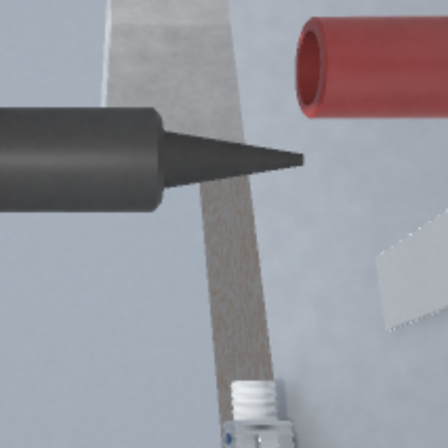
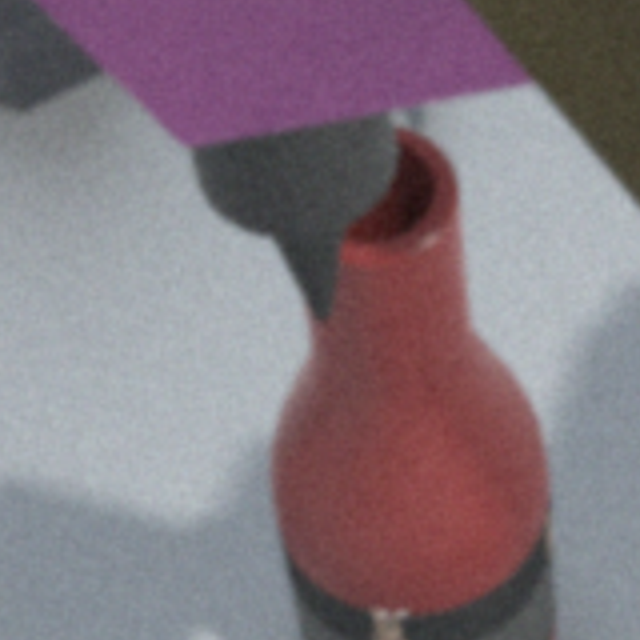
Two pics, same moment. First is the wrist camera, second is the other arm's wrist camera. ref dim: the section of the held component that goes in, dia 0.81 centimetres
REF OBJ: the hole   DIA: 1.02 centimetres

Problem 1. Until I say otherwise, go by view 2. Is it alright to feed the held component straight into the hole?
No. Shift the held component 5.2 mm to the right and 11.3 mm away from the viewer. Then guide it straight in.
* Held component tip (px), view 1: [302, 159]
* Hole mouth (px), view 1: [308, 68]
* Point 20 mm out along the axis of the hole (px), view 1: [160, 68]
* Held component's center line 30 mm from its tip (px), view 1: [80, 159]
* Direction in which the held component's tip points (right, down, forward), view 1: [1.00, 0.00, -0.02]
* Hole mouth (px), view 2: [371, 190]
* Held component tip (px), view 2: [322, 312]
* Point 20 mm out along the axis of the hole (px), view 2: [350, 30]
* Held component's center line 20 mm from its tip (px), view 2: [296, 157]
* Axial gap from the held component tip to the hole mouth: 0.9 mm
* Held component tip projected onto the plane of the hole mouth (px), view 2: [323, 319]
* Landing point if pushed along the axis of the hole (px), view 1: [309, 159]
